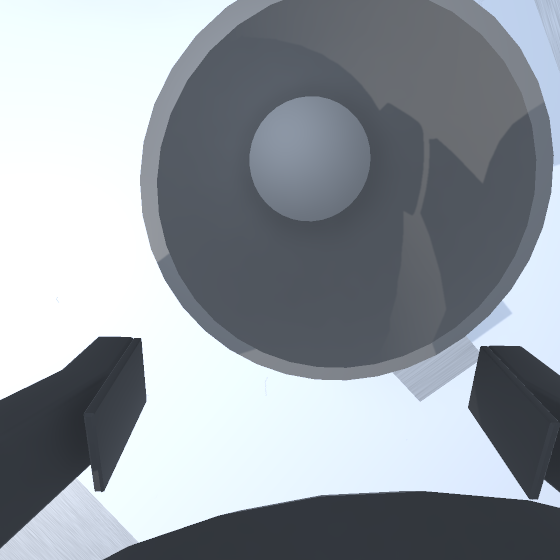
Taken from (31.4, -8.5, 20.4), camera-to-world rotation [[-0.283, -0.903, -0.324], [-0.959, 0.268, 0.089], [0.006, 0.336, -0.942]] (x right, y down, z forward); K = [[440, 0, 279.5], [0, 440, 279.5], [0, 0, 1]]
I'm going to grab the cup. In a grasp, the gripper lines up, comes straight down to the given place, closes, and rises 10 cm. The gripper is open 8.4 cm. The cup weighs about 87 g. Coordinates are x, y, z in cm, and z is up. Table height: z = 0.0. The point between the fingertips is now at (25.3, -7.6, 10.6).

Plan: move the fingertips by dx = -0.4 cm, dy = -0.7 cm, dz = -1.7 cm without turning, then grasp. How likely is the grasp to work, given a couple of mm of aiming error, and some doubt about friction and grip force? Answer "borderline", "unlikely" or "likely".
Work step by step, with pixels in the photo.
Open fingertips: (190, 345) and (475, 352)
Their height above the table: 8.9 cm
Way in: clear.
The fingers overlap it by 2.2 cm from their tips.
They meet a corner or a slope.
That's too steep for friction to hold.
Answer: unlikely

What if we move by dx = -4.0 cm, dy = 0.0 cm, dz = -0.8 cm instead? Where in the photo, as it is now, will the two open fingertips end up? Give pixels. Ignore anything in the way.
(203, 467) and (480, 472)

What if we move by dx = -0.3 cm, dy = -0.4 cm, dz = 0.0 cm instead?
(165, 376) and (491, 383)

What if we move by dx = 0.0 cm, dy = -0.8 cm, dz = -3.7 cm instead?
(197, 305) and (449, 311)

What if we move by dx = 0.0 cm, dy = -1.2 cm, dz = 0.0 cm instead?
(190, 357) and (521, 364)

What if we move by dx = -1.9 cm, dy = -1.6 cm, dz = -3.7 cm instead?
(240, 348) and (481, 353)

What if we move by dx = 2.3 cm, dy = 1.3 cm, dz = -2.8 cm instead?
(101, 266) and (380, 273)
